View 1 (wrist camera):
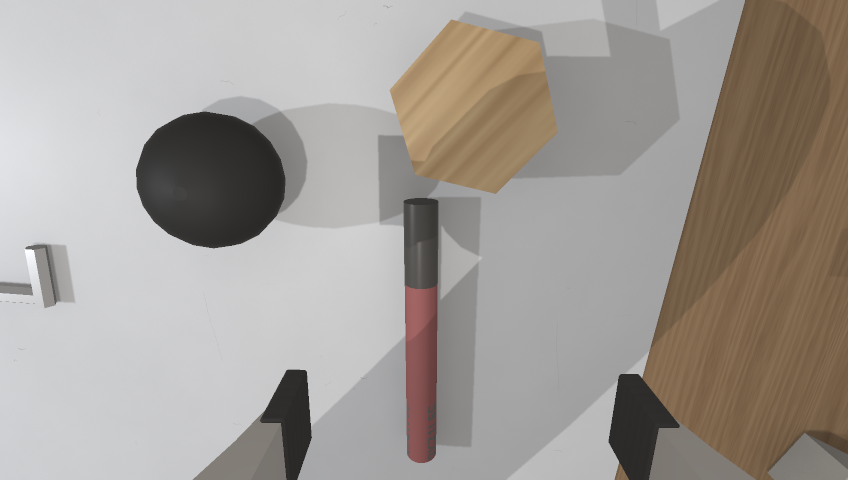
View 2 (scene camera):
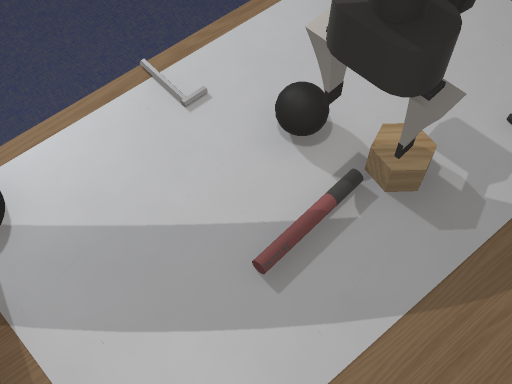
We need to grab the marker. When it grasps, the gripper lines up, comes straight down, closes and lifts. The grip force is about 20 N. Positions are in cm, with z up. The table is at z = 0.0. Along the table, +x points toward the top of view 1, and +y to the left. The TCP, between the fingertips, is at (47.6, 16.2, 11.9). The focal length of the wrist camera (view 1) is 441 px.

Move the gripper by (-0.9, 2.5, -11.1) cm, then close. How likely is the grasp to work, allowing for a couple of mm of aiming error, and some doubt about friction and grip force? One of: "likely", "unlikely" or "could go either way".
could go either way
